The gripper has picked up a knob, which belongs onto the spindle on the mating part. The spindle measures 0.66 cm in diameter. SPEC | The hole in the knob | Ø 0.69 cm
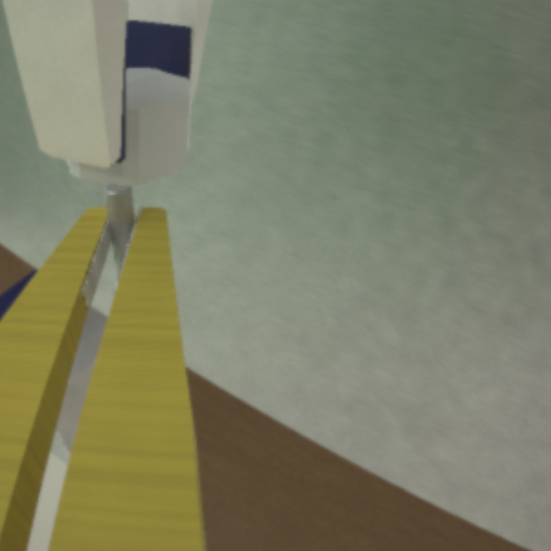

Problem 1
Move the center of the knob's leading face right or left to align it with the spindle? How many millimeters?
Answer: left, 2.7 mm

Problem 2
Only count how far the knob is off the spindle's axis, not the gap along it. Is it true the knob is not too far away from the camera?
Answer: Yes

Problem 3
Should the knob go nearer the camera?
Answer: No

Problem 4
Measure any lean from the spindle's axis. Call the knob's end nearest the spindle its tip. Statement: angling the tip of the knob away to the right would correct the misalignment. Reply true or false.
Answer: true

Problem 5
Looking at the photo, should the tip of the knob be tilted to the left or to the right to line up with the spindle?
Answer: To the right.
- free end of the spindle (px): (117, 186)
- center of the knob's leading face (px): (126, 156)
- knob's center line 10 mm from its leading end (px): (126, 113)
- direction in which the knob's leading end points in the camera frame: [-0.10, 0.84, 0.53]
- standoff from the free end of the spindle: 11.7 mm
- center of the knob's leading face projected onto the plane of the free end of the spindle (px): (131, 202)
